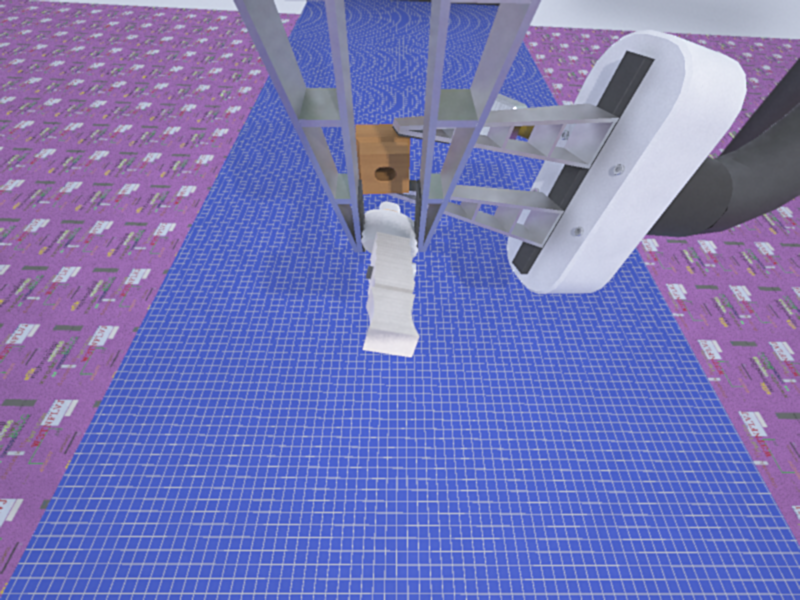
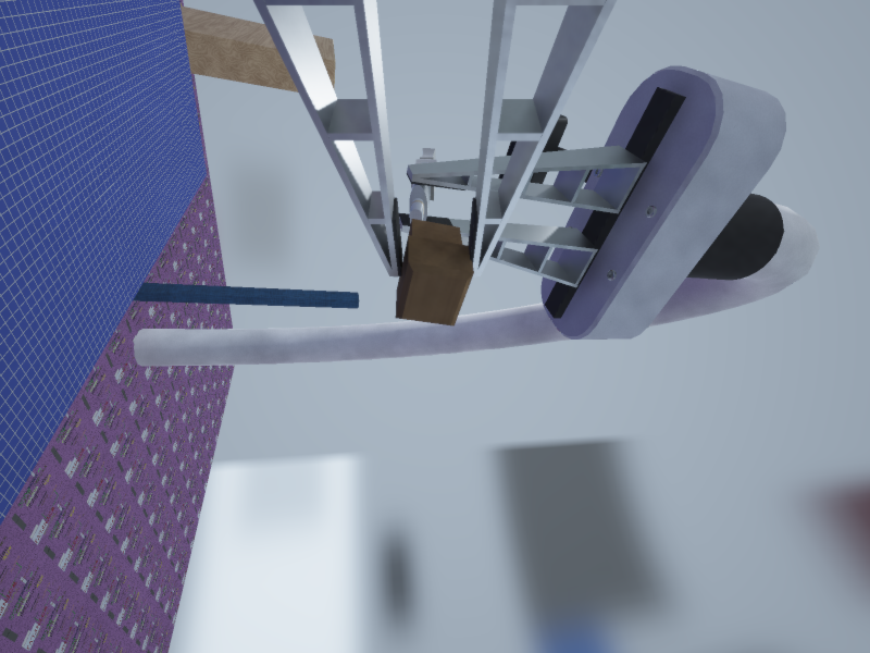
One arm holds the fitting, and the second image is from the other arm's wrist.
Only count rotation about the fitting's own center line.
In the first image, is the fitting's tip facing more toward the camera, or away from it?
Away
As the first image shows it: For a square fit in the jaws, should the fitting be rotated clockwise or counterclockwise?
Counterclockwise
